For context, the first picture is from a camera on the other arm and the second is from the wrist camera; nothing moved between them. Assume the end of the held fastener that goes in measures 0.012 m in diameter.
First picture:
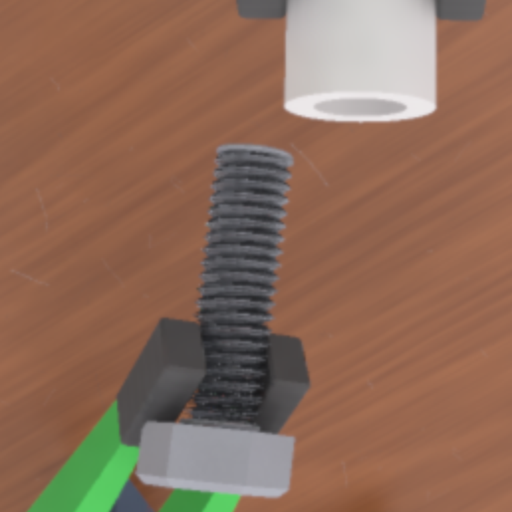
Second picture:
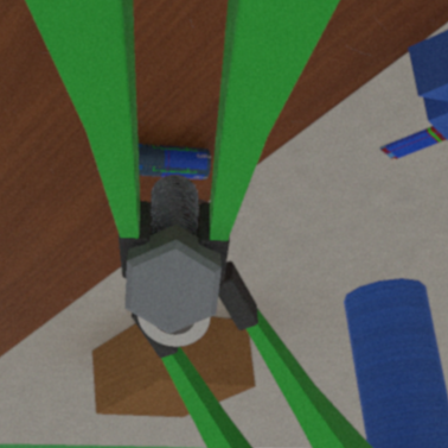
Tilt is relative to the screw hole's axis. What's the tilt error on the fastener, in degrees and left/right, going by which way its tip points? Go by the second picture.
6° left
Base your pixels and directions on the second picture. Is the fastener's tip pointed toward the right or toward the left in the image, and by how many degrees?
Toward the left, 6°
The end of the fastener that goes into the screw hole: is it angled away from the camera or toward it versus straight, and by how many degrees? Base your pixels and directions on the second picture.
Away from the camera, 2°
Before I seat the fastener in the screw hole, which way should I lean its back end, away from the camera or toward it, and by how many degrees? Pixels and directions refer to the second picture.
Away from the camera, by 2 degrees.
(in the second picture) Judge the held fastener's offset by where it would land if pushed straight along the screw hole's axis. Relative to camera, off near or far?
Near
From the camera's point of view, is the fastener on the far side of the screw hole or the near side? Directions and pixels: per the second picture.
The near side
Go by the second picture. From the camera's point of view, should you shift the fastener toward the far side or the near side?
The far side
